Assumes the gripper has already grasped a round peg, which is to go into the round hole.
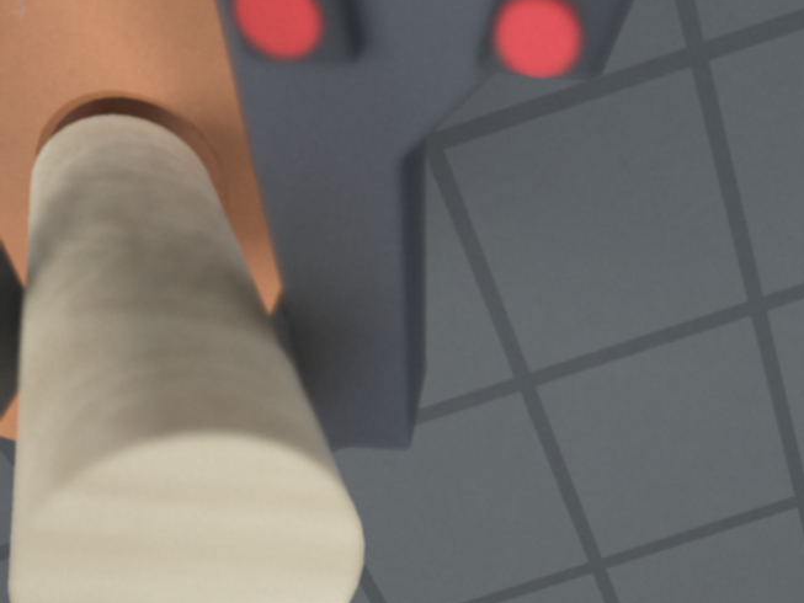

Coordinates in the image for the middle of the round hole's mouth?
x=134, y=185
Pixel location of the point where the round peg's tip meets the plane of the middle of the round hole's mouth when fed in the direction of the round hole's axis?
x=143, y=185
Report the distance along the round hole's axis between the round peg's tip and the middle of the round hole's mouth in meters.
0.0070 m
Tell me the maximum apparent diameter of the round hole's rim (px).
192
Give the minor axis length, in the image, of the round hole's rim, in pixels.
153
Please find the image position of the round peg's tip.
x=126, y=198
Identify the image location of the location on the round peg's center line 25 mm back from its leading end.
x=140, y=267
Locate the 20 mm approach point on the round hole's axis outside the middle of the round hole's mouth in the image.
x=78, y=227
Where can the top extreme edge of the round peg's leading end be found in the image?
x=104, y=115
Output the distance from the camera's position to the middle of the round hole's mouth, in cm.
14.7 cm
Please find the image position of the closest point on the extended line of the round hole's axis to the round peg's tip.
x=116, y=198
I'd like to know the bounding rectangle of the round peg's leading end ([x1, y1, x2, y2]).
[31, 115, 213, 274]
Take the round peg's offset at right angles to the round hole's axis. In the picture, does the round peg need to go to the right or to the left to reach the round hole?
It needs to go to the left.
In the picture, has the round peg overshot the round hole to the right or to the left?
It has overshot to the right.
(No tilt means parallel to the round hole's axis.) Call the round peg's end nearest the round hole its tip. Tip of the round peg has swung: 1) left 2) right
1
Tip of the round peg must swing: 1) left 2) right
2
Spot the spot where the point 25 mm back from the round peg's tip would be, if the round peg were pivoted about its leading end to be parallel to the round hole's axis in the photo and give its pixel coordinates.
x=48, y=259
